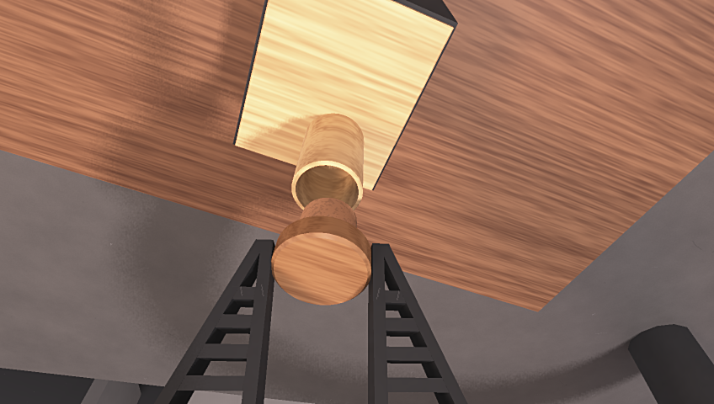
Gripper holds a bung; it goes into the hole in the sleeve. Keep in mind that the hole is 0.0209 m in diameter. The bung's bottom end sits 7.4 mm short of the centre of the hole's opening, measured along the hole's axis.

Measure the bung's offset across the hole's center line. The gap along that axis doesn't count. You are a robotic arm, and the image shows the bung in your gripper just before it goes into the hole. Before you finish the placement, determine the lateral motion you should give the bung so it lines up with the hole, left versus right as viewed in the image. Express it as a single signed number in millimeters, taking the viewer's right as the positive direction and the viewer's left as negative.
-1.9 mm
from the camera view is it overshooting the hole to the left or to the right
to the right
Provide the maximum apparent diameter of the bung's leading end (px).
55 px
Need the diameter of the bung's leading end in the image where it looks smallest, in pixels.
43 px
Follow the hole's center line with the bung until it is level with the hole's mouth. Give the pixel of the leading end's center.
[330, 206]
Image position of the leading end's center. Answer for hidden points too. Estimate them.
[329, 220]
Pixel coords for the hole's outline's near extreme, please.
[330, 165]
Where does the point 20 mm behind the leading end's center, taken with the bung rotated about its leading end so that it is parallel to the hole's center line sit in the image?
[323, 265]
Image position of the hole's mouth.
[327, 192]
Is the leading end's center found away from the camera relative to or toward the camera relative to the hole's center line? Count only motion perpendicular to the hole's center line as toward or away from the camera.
away
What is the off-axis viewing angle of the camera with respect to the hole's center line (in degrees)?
36.3°
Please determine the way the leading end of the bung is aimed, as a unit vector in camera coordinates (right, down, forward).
[0.04, -0.58, 0.81]
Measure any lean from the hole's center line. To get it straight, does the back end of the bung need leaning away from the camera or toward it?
Away from the camera
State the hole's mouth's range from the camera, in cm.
13.4 cm
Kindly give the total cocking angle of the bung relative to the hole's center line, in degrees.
2.1°
